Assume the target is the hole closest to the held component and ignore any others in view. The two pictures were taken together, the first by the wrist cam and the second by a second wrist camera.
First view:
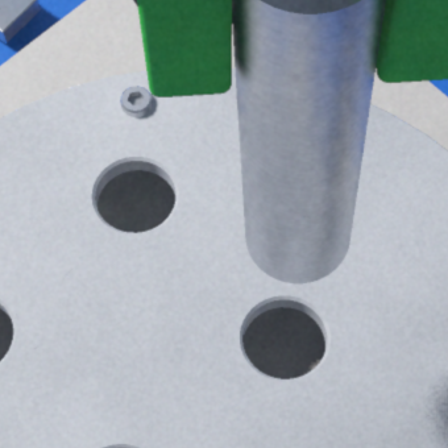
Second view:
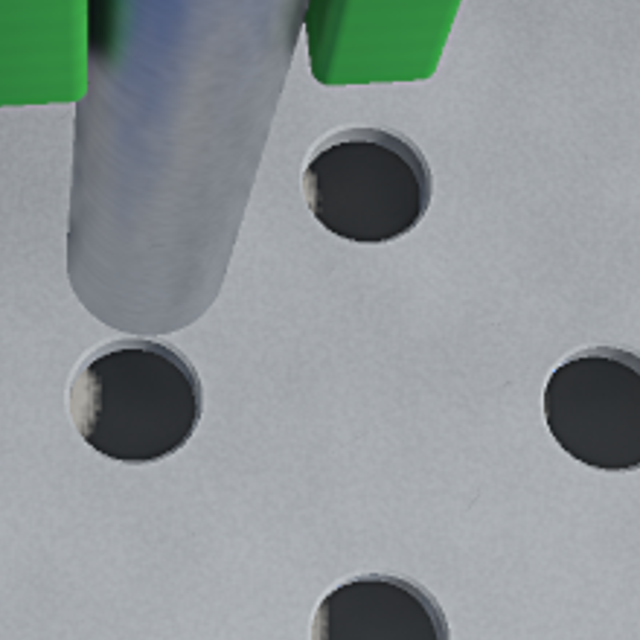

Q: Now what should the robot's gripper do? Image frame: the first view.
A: It's lined up and straight, so guide it straight in.
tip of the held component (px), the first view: [297, 235]
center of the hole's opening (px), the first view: [285, 337]
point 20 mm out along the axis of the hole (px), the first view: [290, 296]
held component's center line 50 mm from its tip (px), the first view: [306, 27]
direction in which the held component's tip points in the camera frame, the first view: [0.02, 0.35, 0.94]
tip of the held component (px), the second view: [146, 260]
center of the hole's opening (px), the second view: [133, 398]
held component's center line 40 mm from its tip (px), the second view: [184, 51]
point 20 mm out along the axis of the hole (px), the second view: [138, 343]
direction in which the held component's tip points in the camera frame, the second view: [-0.05, 0.26, 0.96]
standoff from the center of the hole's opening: 43.7 mm
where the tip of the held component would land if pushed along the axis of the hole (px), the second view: [133, 397]
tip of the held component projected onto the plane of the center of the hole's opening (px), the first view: [285, 338]
